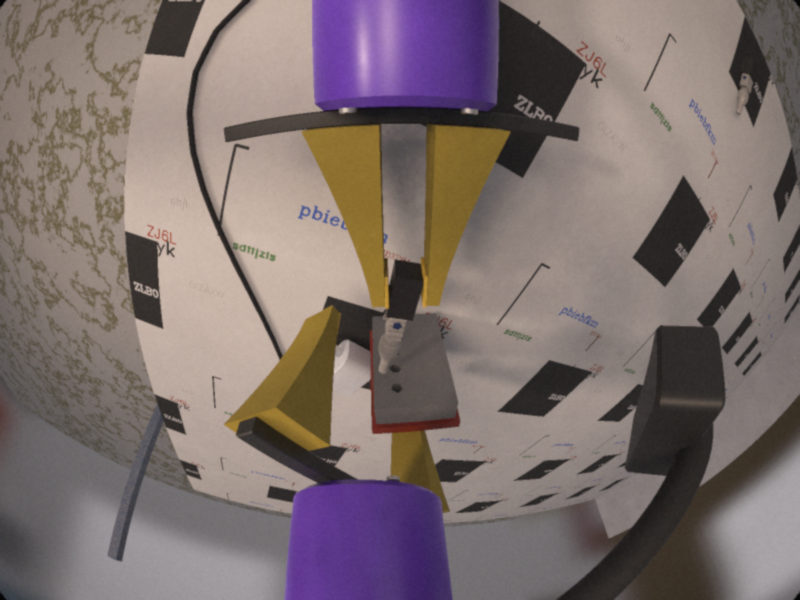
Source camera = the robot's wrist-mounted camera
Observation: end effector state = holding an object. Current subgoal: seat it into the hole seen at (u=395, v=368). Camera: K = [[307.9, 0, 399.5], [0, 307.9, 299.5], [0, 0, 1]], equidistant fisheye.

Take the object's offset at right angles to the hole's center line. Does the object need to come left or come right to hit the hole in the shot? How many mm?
Right, 6.8 mm

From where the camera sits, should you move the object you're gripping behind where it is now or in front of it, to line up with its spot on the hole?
Behind

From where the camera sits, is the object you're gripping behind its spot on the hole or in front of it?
In front

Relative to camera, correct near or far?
Far

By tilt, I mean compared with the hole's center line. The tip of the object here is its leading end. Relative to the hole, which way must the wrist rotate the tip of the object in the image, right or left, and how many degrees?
Right, 12 degrees
